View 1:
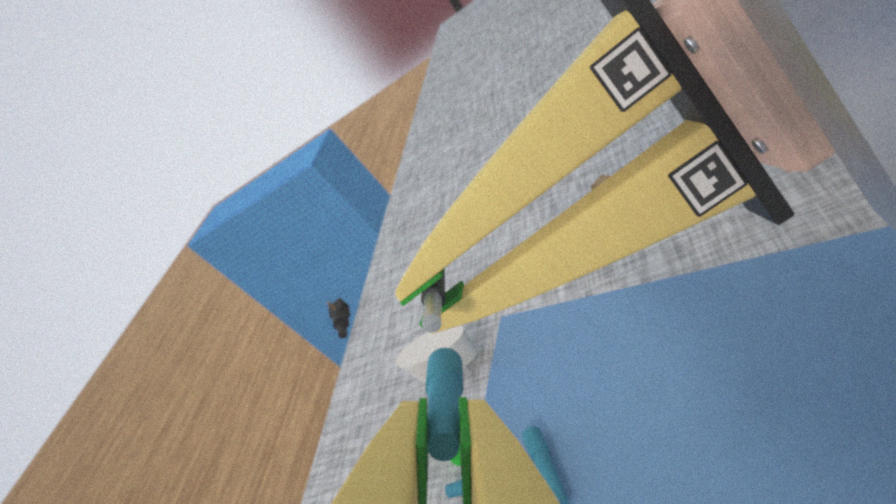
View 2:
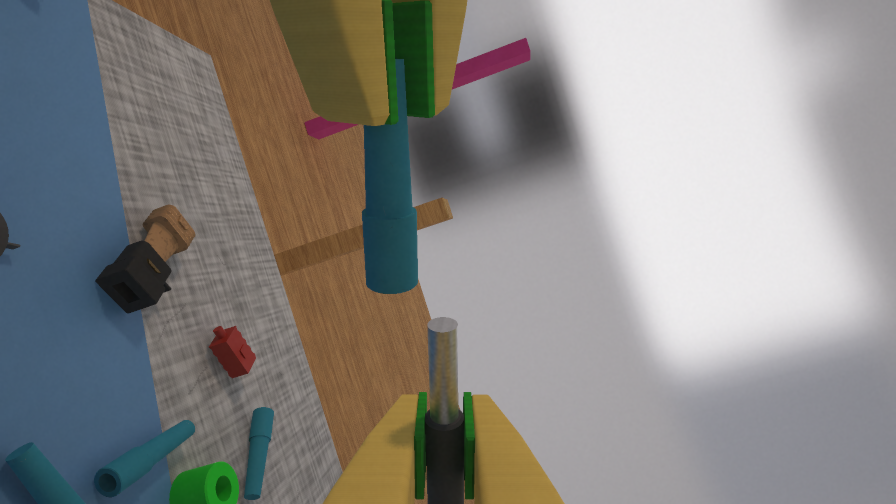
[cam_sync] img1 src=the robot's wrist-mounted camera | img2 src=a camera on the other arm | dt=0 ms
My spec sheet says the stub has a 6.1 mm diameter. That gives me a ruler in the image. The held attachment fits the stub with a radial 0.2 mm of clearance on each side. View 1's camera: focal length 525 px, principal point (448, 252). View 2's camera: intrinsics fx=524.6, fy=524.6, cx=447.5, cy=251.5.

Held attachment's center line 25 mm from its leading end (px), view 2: (387, 159)
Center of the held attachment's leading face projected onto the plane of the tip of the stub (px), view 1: (444, 352)
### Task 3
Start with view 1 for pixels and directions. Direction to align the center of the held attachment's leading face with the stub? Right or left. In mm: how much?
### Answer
Left, 4.3 mm
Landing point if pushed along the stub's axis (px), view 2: (394, 317)
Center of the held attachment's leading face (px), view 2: (392, 283)
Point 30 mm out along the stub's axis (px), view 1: (429, 367)
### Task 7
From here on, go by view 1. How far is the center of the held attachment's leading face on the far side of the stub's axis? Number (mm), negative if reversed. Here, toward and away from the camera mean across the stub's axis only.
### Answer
9.5
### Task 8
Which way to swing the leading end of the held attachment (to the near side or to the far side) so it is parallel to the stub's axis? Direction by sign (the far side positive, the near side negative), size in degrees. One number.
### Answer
0
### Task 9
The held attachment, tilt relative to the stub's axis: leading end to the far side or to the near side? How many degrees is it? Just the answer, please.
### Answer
0 deg
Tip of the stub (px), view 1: (431, 323)
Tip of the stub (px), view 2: (442, 324)
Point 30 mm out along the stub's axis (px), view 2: (439, 177)
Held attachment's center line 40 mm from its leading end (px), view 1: (443, 441)
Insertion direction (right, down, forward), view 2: [0.01, 0.93, 0.37]
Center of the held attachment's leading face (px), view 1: (444, 363)
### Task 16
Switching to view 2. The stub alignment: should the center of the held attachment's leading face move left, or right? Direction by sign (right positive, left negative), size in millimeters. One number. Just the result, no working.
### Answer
9.8
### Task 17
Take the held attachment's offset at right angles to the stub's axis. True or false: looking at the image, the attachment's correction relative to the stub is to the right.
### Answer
True
